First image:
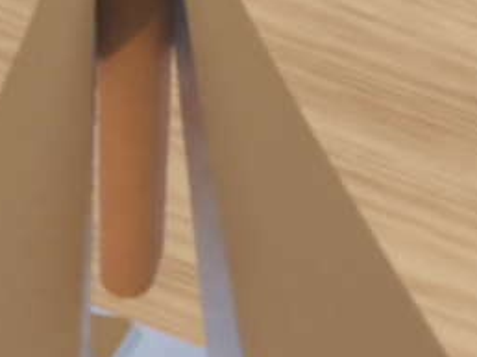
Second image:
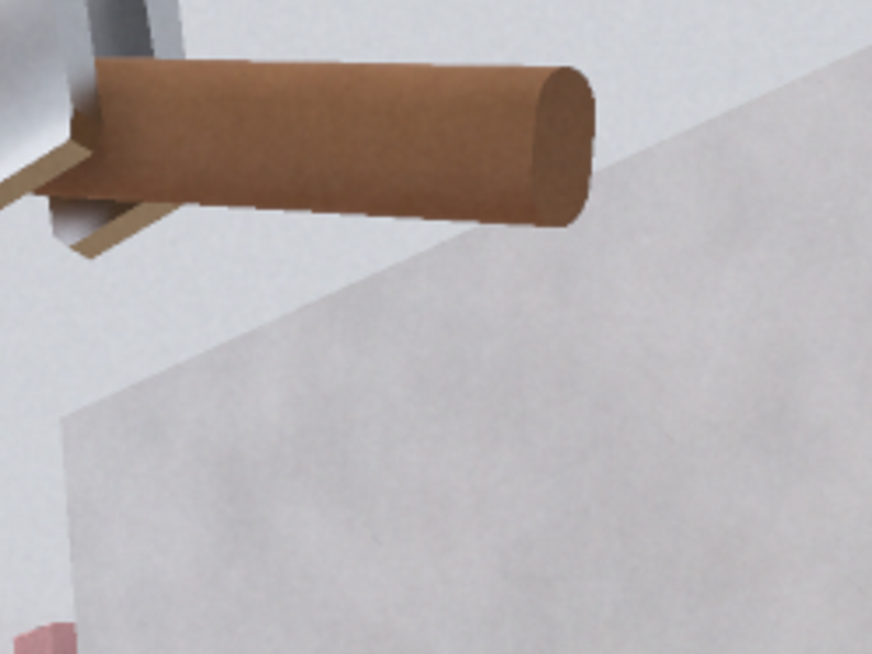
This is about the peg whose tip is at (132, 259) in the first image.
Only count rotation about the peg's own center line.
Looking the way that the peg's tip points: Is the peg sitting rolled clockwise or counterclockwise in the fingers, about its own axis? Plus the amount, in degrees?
clockwise, 16°
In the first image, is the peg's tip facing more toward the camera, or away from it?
away
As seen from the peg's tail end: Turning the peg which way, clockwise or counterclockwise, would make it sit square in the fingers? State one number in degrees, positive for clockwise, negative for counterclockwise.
-16
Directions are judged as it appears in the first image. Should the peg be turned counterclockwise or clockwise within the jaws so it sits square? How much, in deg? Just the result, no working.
counterclockwise, 16°
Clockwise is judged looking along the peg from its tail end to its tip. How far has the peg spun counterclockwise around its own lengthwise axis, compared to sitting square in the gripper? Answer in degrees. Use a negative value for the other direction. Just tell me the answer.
-16
